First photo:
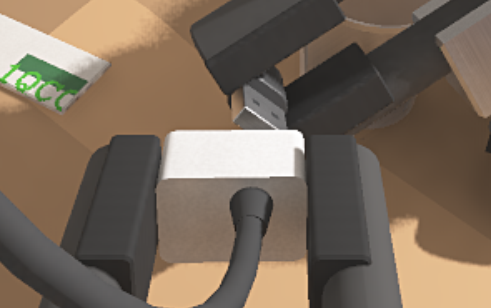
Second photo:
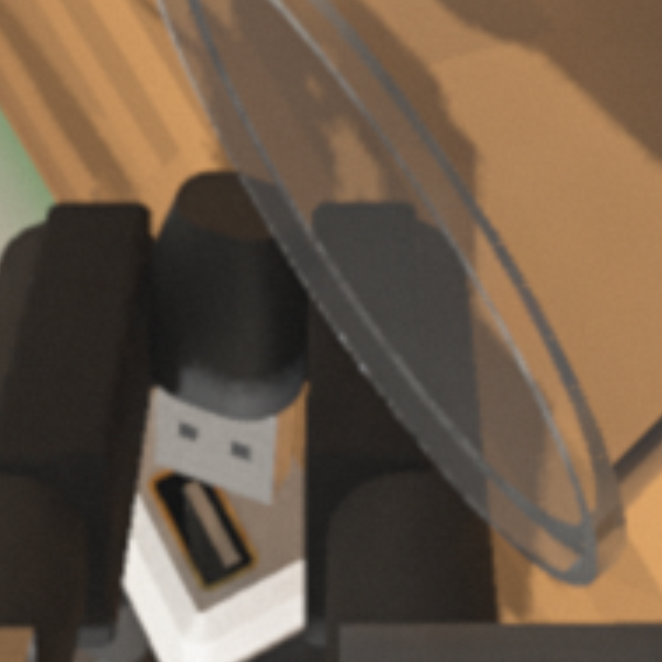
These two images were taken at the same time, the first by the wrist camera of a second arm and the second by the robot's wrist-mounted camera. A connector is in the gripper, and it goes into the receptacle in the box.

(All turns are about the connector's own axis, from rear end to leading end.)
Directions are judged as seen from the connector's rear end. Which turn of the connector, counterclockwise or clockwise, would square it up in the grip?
counterclockwise
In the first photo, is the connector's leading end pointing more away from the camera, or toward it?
toward
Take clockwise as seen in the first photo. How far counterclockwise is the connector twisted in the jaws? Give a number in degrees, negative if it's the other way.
21.3
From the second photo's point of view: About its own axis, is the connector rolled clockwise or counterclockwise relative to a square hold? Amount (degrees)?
clockwise, 21.3°
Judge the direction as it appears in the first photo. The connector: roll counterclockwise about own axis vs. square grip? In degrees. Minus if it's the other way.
21.3
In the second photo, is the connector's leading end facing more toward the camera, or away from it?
away
